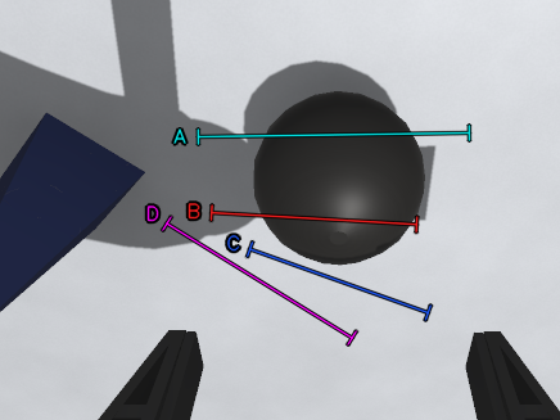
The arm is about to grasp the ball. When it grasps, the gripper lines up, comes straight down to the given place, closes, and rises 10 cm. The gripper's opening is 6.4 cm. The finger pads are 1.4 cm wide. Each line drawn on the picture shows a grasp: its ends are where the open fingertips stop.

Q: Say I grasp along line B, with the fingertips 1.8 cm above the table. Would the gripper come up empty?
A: Yes.
